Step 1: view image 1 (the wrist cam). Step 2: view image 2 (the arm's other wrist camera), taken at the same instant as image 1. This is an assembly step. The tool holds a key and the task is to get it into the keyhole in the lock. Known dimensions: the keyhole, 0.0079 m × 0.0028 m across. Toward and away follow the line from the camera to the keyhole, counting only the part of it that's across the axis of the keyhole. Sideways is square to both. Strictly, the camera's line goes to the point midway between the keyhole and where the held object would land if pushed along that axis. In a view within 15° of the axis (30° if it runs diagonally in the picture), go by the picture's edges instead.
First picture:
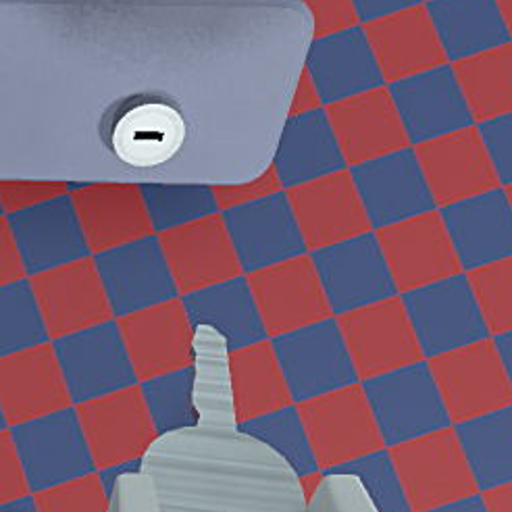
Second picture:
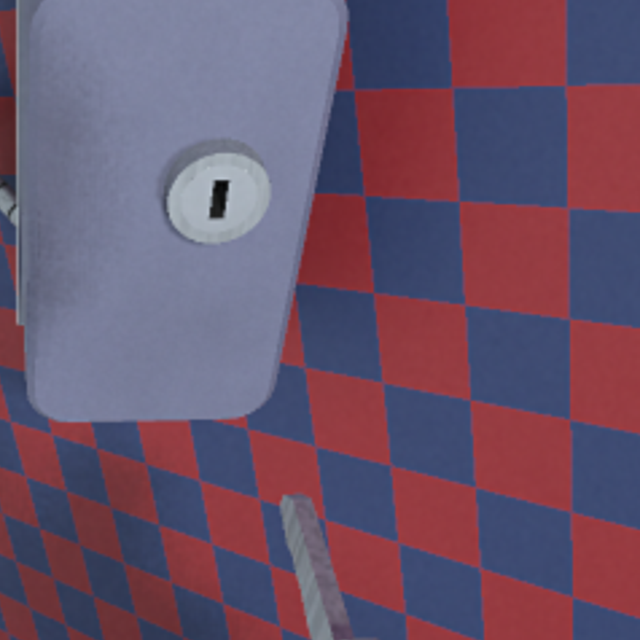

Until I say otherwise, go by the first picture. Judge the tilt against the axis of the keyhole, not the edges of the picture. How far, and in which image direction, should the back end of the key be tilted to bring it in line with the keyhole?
7° to the right
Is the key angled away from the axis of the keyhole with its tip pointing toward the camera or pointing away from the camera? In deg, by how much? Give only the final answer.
Toward, 1°
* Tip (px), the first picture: [202, 329]
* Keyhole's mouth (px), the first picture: [148, 136]
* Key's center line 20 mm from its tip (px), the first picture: [210, 407]
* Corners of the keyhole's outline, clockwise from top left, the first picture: [134, 131], [164, 131], [162, 141], [132, 140]
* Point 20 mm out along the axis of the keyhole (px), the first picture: [159, 177]
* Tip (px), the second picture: [290, 499]
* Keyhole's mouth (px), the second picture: [219, 199]
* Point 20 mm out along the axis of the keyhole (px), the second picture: [235, 262]
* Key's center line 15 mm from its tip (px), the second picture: [317, 589]
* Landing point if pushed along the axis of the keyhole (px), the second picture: [213, 200]
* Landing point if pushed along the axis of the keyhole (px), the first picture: [148, 132]
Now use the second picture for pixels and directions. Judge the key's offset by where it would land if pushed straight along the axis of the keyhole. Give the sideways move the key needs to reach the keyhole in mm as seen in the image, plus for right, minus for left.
+1 mm
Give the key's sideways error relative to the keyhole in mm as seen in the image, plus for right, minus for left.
-1 mm
